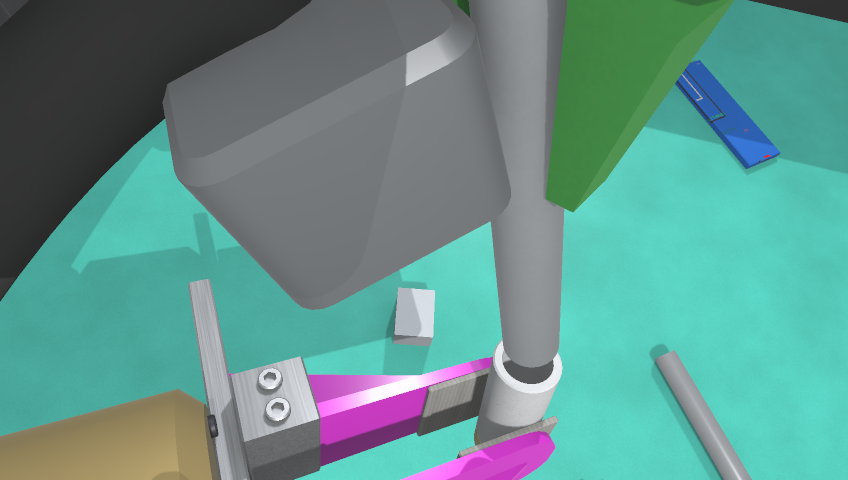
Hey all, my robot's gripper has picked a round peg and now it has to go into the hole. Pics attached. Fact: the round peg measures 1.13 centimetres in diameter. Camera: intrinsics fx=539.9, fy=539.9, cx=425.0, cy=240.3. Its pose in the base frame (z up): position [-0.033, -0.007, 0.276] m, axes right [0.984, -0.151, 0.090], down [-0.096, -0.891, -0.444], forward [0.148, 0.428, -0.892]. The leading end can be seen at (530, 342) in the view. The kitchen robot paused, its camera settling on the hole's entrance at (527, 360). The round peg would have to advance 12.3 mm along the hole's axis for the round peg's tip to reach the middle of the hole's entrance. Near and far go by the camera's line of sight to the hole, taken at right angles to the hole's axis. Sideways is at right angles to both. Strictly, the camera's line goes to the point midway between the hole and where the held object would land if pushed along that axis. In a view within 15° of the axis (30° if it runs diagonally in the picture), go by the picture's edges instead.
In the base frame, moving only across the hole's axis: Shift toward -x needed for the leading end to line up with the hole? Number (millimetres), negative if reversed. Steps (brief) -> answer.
Move to the right ≈ 0.6 mm, along [0.84, -0.51, 0.16]
Move away from the viewer ≈ 3.9 mm, along [0.54, 0.80, -0.26]
x: 0.6 × 0.84 + 3.9 × 0.54 = 2.6 mm
Answer: -2.6
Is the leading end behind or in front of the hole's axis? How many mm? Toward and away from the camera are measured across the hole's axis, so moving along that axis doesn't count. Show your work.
Leading end at (530, 342), hole at (527, 360)
Gap along the axis ≈ 12.3 mm
Pushed straight in, it lands at (520, 373)
Its miss has a component of 14.9 px toward the viewer
Scale that way ≈ 3.81 px/mm
Offset = 14.9 / 3.81 = 3.9 mm
Answer: in front, 3.9 mm
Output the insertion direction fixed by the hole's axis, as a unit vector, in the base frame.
[0.00, -0.30, -0.95]
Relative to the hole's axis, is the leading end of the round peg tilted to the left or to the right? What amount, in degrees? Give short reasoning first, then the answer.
Leading end at (530, 342)
50 mm back along its center line: (524, 145)
If it were straight, that would be at (596, 140)
The difference has a component of 65.8 px to the left
At about 7.36 px/mm, that's 65.8 / 7.36 = 8.9 mm
Its rear end leans asin(8.9 / 50) = 10° that way, so its leading end points to the right
Answer: right, 10°
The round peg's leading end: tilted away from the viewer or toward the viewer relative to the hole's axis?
away
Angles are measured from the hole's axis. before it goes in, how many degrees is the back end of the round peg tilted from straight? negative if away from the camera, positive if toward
+5°
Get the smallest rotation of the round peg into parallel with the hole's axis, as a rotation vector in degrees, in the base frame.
[2, 11, -3]
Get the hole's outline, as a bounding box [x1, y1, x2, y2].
[502, 339, 553, 384]
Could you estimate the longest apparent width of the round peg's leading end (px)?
56 px
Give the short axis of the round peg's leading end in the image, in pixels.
47 px
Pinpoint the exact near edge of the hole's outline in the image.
(520, 382)
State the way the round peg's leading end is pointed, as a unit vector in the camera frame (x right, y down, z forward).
[0.16, 0.68, 0.72]
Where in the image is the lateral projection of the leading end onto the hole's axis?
(538, 329)
